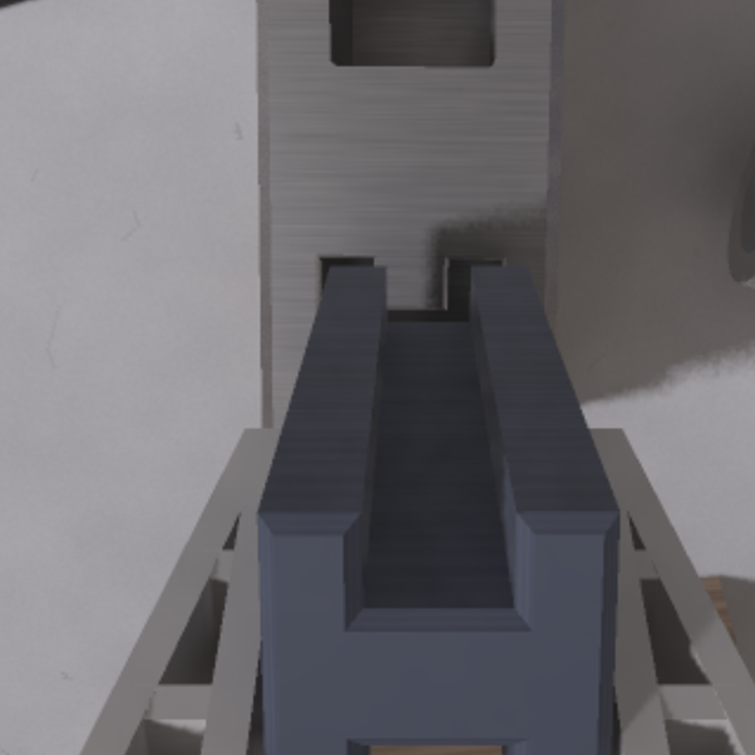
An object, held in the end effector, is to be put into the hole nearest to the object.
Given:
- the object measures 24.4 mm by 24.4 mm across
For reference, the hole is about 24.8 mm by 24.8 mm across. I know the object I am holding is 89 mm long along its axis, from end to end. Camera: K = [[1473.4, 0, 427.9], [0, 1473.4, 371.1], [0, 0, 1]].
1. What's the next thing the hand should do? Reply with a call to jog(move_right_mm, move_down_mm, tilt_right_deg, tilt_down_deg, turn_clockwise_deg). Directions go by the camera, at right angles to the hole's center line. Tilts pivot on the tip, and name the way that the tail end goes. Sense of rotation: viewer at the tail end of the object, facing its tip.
jog(-2.8, 1.4, -2, -4, 0)
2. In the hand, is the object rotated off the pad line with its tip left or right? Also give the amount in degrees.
Left, 0.4°
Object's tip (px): (428, 359)
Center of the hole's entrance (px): (410, 349)
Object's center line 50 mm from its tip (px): (432, 492)
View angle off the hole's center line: 10.3°
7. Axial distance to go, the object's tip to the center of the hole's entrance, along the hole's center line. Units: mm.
Hard to tell when looking along the axis: probably 11 to 33 mm. A side view would settle it.
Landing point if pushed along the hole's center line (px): (431, 339)
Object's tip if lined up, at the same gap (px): (406, 370)
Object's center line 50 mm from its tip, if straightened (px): (416, 456)
